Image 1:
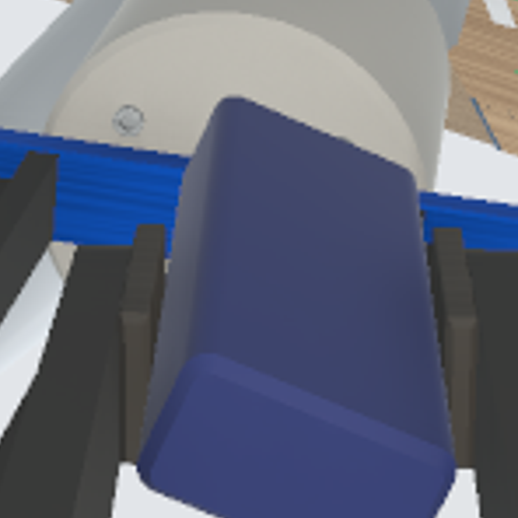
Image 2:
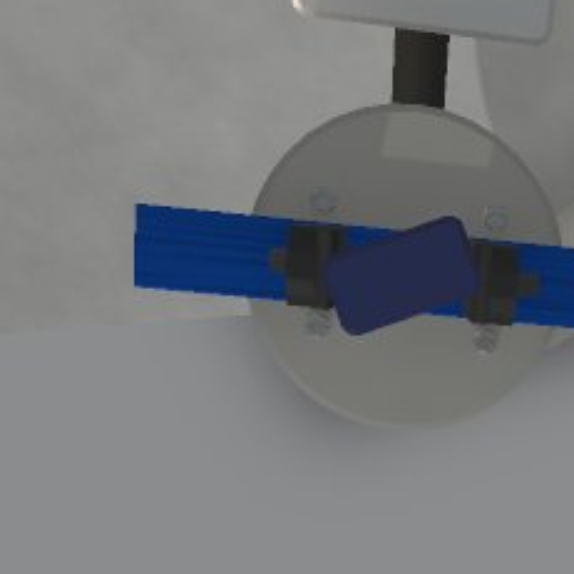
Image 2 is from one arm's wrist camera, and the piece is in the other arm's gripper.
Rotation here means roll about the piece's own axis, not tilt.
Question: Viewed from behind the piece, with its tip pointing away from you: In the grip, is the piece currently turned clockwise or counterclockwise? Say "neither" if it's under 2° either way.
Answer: clockwise
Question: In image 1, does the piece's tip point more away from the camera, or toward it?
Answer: away
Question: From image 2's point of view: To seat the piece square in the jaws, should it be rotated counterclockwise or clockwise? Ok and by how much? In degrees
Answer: clockwise, 24°
